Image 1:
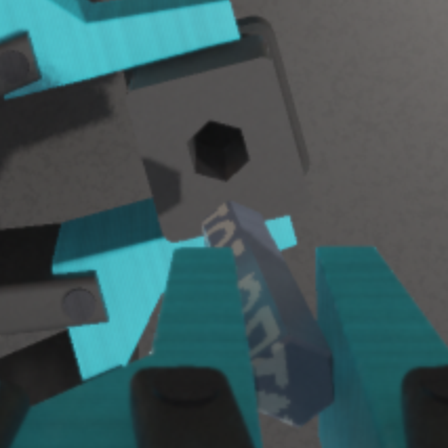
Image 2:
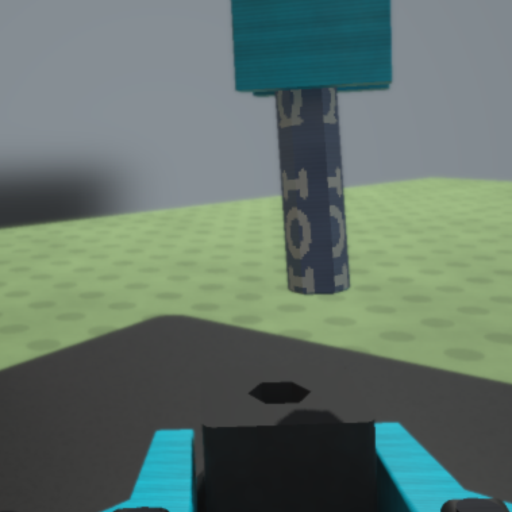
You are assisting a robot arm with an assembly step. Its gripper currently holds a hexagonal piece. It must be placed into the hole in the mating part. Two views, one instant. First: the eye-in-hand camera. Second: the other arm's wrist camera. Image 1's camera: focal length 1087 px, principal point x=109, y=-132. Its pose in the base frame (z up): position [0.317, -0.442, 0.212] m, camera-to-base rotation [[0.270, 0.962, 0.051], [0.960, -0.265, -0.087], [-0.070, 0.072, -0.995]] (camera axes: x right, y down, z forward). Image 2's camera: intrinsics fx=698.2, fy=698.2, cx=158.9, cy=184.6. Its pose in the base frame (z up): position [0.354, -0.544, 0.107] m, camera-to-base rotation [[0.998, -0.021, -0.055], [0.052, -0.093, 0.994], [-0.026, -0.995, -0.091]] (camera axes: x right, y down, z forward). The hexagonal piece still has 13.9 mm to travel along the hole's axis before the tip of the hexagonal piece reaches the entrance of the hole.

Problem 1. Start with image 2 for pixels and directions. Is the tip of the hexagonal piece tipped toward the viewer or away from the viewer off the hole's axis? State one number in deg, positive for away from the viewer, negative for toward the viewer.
-6
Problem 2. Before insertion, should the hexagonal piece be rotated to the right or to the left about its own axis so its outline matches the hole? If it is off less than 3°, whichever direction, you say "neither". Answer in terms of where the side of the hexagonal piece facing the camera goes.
Right
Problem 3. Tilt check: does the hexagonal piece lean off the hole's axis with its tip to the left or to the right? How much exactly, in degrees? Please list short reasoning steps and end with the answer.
Tip at x=319, y=291
20 mm back along its center line: x=309, y=143
If it were straight, that would be at x=313, y=143
The difference has a component of 3.8 px to the left
At about 7.64 px/mm, that's 3.8 / 7.64 = 0.5 mm
Its rear end leans asin(0.5 / 20) = 1° that way, so its tip points to the right
Final answer: Right, 1°
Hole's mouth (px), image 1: x=218, y=150
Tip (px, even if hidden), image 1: x=232, y=232
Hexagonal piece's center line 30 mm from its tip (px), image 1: x=277, y=341
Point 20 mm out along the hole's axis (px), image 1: x=221, y=203
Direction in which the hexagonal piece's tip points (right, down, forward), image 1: [-0.03, 0.00, 1.00]
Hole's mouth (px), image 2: x=279, y=392
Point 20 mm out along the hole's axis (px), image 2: x=273, y=249
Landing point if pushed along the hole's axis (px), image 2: x=322, y=391
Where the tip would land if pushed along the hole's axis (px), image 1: x=229, y=193
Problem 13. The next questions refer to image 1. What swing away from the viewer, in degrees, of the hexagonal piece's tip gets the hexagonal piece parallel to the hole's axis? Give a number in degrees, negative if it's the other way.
-2
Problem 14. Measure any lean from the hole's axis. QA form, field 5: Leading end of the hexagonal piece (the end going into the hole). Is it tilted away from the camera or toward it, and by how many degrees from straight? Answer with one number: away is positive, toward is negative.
2°
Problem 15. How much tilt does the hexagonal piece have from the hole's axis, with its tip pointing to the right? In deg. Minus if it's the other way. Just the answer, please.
-6
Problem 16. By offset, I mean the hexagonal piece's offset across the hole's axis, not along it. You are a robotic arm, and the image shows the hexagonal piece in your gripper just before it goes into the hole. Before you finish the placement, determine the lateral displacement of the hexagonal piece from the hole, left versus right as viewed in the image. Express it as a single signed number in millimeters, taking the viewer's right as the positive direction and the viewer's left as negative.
+1.1 mm
